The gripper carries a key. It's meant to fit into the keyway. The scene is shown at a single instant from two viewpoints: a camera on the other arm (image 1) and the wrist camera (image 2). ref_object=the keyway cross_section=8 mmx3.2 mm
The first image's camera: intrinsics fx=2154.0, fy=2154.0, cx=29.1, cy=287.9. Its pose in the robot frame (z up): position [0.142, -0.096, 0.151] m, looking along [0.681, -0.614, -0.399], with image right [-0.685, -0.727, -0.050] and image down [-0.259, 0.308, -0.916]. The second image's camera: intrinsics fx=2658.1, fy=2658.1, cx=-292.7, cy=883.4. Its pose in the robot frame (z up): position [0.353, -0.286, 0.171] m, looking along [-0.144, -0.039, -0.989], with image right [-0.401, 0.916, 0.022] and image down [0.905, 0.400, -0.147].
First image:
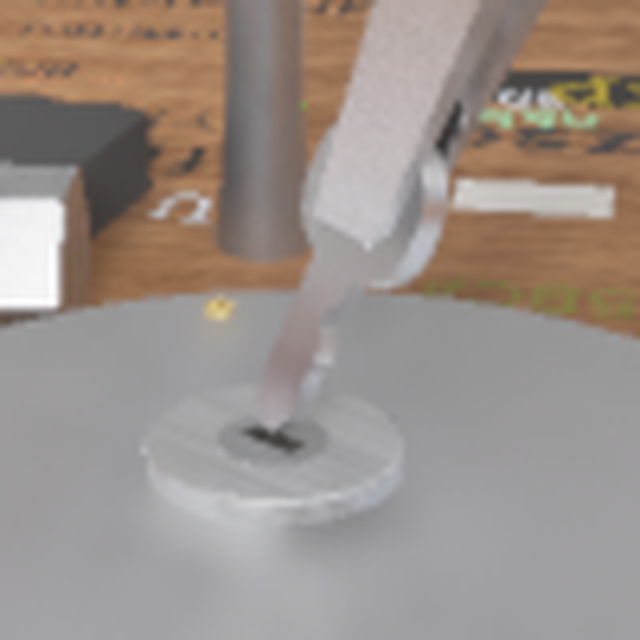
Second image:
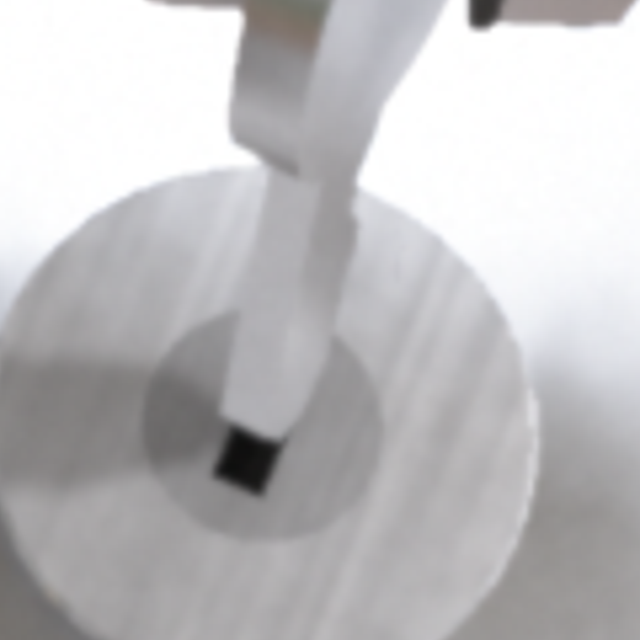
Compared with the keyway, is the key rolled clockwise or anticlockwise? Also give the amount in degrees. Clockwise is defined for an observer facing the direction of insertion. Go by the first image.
12° clockwise
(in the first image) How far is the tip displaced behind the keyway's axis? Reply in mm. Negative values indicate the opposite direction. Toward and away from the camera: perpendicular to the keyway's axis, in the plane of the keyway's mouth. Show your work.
The first image: tip at (273, 425), keyway at (273, 438)
The second image: tip at (269, 415), keyway at (262, 424)
Let g be the gap along the axis, d the offset away from the first image's camera, and s the offset to the right in the first image
s ≈ 0.0 mm
In the first image it looks 1.6 mm out along the axis: 0.89 g + 0.46 d = 1.6
In the second image it looks 0.6 mm out along the axis: 0.38 g - 0.74 d + 0.55 s = 0.6
Solving: g = 1.8 mm, d = 0.1 mm
Answer: 0.1
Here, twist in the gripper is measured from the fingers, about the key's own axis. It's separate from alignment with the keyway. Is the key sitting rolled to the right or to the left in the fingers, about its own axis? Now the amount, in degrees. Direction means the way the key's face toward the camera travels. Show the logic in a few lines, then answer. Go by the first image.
Across its tip, its midline runs from (267, 419) to (278, 431)
Square in the fingers, that would run from (265, 420) to (281, 430)
So it's rolled about 29° to the left
Answer: 29° left
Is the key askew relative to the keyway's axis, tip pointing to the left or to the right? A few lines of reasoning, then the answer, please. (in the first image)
Tip at (273, 425)
20 mm back along its center line: (334, 288)
If it were straight, that would be at (272, 274)
The difference has a component of 61.8 px to the right
At about 8.57 px/mm, that's 61.8 / 8.57 = 7.2 mm
Its tail end leans asin(7.2 / 20) = 21° that way, so its tip points to the left
Answer: left
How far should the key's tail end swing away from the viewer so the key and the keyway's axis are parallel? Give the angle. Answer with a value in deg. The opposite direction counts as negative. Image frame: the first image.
3
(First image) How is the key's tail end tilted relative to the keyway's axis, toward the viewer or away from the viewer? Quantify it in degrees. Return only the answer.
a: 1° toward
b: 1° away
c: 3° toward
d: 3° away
c
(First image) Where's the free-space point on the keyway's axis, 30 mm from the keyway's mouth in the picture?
(272, 210)
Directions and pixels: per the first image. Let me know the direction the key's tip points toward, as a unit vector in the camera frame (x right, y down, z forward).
[-0.31, 0.83, 0.46]
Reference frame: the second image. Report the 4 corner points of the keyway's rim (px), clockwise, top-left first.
(262, 351), (315, 373), (262, 499), (209, 477)
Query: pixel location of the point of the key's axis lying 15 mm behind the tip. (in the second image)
(312, 223)
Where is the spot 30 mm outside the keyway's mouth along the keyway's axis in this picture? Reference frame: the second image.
(415, 212)
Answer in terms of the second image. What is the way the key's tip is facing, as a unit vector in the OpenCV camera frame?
[0.04, 0.49, 0.87]
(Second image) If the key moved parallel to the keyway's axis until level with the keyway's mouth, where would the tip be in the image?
(262, 425)
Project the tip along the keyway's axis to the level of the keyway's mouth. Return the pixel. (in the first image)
(273, 438)
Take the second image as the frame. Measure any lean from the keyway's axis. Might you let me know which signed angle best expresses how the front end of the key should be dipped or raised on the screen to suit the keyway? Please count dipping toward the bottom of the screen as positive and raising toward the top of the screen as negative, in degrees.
-21°
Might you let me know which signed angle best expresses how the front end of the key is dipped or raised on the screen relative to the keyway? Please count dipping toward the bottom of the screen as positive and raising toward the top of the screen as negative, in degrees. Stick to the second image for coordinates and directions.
+21°
